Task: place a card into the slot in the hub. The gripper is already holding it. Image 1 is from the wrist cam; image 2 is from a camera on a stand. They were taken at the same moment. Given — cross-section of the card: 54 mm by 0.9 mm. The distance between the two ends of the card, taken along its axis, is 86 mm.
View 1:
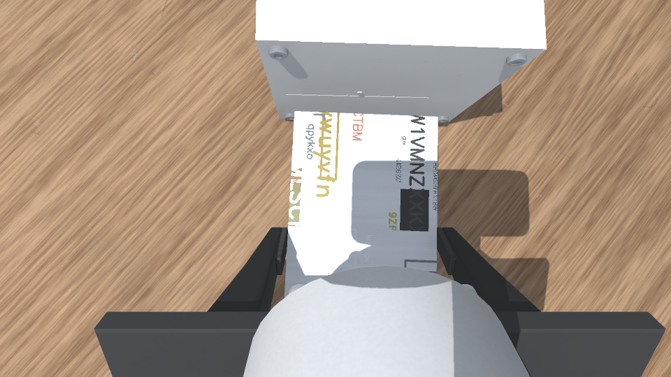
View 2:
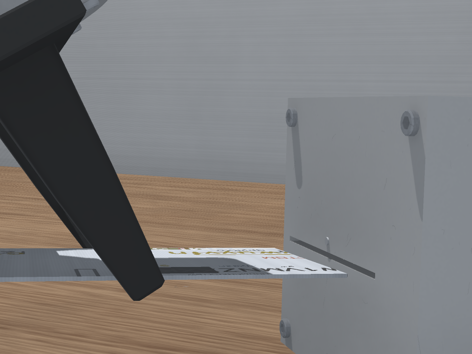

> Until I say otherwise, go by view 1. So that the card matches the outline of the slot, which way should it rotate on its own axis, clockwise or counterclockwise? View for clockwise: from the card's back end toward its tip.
clockwise

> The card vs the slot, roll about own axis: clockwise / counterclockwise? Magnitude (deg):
4 degrees counterclockwise

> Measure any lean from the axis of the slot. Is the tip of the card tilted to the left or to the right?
The tip is tilted to the right.

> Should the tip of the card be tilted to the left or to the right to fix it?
The tip should be tilted to the left.

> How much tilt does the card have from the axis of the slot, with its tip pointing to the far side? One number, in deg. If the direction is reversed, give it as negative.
1

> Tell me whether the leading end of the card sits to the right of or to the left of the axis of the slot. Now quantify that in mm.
2.7 mm right

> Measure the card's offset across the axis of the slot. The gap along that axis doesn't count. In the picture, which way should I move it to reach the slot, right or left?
left

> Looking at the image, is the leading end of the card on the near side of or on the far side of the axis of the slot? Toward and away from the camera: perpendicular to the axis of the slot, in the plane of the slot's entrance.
far side
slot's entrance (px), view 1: (358, 95)
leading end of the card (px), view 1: (366, 113)
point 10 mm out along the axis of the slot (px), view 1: (358, 121)
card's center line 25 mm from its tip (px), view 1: (364, 179)
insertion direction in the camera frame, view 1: [0.00, -1.00, 0.10]
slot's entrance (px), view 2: (327, 254)
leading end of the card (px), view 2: (306, 260)
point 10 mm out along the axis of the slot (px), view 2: (290, 255)
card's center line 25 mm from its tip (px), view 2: (209, 261)
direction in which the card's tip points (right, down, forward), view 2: [0.97, 0.02, 0.25]
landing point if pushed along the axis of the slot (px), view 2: (331, 260)
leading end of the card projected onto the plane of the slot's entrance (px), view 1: (365, 96)
